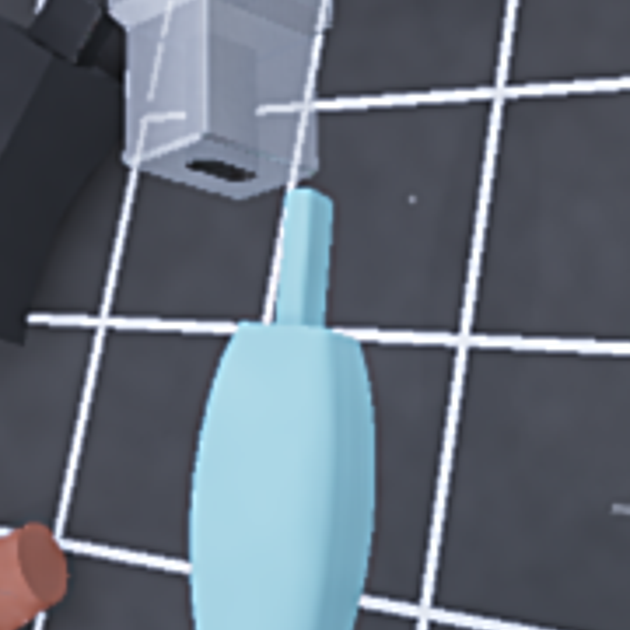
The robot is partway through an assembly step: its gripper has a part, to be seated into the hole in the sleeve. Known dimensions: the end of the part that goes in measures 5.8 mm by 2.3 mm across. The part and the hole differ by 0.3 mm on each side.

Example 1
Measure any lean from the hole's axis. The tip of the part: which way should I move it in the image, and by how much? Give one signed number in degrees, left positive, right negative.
6°
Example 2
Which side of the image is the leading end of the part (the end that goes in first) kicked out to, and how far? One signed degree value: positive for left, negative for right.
-6°
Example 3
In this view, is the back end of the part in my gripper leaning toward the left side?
Yes
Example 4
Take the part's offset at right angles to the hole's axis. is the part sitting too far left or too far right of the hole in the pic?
too far right
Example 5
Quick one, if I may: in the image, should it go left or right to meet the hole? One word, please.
left
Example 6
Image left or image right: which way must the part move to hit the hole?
Image left
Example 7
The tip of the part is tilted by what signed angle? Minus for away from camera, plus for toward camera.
+9°
